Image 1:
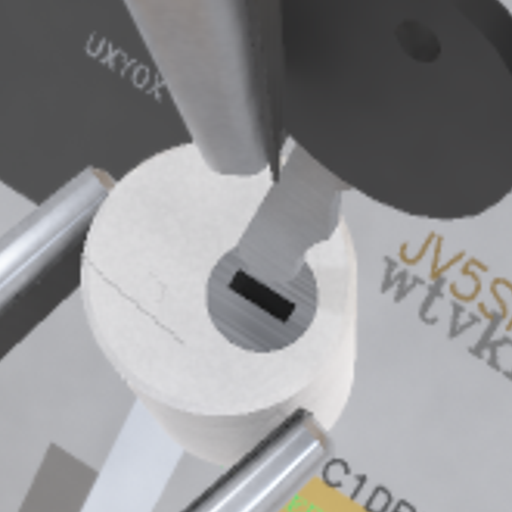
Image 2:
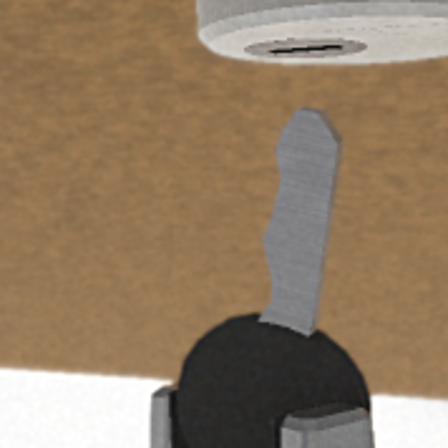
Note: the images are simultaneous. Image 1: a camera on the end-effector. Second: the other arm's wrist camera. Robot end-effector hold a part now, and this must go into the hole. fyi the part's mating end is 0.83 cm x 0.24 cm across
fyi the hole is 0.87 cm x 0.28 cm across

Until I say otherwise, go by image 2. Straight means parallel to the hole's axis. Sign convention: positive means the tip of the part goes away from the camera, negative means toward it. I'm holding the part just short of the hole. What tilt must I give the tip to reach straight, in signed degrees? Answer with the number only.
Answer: 18
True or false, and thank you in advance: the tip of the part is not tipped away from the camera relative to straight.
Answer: True
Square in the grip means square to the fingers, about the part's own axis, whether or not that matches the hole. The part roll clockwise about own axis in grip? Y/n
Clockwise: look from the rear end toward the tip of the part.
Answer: Yes
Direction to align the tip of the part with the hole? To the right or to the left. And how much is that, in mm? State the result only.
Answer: Left, 0.5 mm
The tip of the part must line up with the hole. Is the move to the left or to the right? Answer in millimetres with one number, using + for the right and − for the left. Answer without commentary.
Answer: -0.5
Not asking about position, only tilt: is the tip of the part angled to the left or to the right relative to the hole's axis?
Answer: Right
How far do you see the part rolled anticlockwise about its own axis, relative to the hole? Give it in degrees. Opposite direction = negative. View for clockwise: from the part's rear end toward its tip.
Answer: +2
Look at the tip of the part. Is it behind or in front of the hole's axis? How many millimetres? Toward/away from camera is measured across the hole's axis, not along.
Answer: Behind, 1.3 mm
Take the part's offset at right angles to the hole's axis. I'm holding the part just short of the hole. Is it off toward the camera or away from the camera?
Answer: It's off away from the camera.
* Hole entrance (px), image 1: (262, 296)
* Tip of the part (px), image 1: (263, 269)
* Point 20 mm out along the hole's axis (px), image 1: (249, 239)
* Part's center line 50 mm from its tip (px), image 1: (425, 29)
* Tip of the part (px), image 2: (311, 109)
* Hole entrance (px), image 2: (305, 48)
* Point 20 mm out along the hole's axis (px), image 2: (310, 223)
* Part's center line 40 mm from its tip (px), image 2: (274, 400)
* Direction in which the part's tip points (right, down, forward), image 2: [0.13, -0.87, -0.47]
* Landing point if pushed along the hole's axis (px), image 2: (309, 50)
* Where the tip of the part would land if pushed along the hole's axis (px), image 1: (267, 287)
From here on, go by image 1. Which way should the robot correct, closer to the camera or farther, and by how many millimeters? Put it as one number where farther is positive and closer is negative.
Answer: -1.0 mm
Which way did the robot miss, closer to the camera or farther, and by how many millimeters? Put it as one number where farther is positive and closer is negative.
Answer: +1.0 mm
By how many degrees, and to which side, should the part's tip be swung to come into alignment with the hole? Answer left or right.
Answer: 20 degrees, right
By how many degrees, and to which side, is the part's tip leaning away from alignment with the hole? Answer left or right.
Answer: 20 degrees, left
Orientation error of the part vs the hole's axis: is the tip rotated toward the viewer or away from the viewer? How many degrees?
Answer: 0°
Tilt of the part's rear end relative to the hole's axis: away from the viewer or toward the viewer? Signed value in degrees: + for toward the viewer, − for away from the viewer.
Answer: 0
